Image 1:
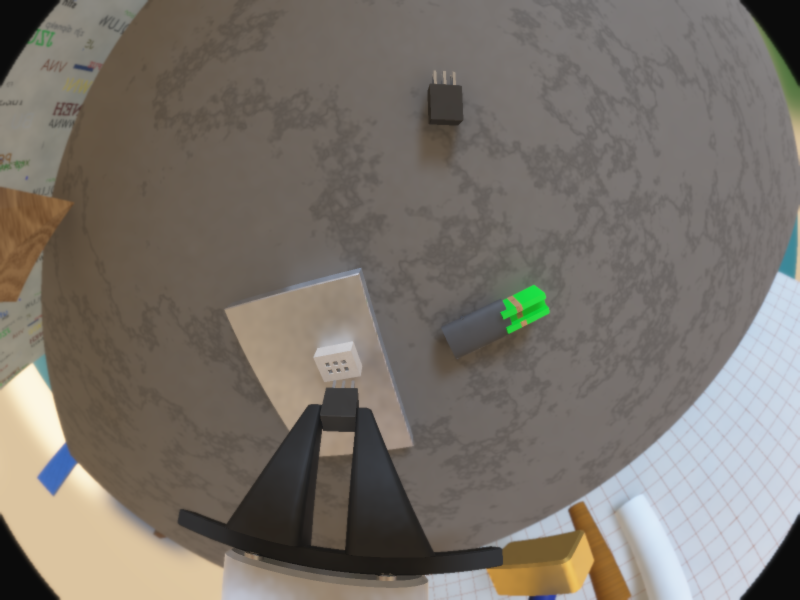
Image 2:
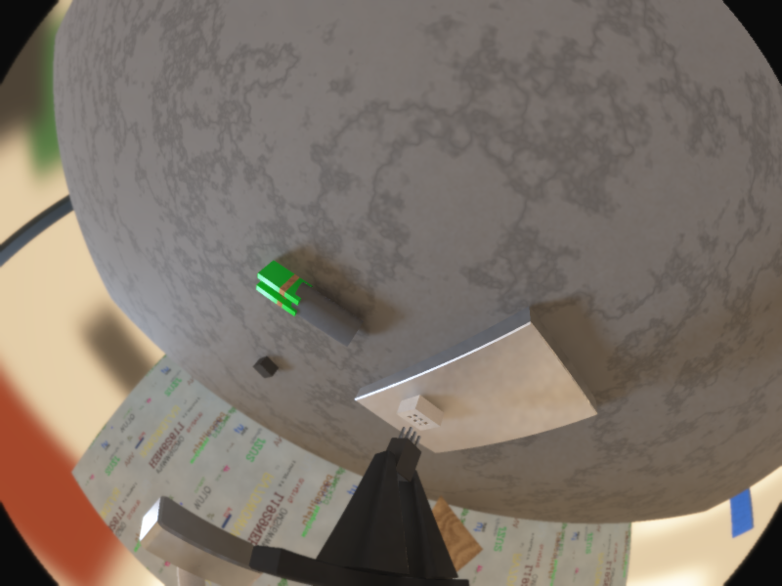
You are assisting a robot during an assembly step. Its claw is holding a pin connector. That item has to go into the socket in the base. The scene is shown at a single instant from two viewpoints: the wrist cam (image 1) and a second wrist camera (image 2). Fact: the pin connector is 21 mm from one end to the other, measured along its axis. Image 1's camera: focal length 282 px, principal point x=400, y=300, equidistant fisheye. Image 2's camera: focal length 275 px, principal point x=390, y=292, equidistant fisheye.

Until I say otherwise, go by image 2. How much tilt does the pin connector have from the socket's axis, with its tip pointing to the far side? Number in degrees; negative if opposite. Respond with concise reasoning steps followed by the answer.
If it were straight, the pin connector would be seen about 67° from end-on
It's seen about 64° from end-on
Its back end leans 67 - 64 = 3° to the near side, so its tip points to the far side
=> 3
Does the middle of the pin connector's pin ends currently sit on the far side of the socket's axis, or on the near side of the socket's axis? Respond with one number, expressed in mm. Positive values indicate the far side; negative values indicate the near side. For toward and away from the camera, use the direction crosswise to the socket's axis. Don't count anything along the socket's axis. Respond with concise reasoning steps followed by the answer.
Image 2: tip at x=412, y=432, socket at x=418, y=420
Image 1: tip at x=344, y=385, socket at x=336, y=367
Let g be the gap along the axis, d the offset away from image 2's camera, and s the offset to the right in image 2
s ≈ -0.9 mm
In image 2 it looks 5.5 mm out along the axis: 0.9 g + 0.44 d = 5.5
In image 1 it looks 4.7 mm across the axis (right is positive): -0.94 d - 0.35 s = 4.7
Solving: g = 8.4 mm, d = -4.7 mm
=> -4.7
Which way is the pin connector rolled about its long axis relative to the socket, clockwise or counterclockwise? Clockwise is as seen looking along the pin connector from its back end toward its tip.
clockwise
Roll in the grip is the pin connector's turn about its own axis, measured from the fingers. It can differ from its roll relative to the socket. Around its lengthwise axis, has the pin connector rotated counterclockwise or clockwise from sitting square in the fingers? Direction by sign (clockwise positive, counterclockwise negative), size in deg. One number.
0
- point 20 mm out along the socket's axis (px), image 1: x=327, y=399
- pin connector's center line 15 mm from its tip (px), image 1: x=340, y=412
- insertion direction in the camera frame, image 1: [-0.02, -0.37, 0.93]
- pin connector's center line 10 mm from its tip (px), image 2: x=403, y=452
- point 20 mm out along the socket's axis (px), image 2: x=404, y=459
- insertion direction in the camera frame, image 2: [0.33, -0.57, 0.75]
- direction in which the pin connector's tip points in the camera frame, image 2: [0.36, -0.53, 0.77]
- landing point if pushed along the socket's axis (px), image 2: x=417, y=415
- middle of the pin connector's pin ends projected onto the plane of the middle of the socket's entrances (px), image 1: x=347, y=372
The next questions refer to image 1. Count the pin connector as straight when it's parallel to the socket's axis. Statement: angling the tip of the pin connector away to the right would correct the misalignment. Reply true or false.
true
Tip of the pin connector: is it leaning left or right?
Left.
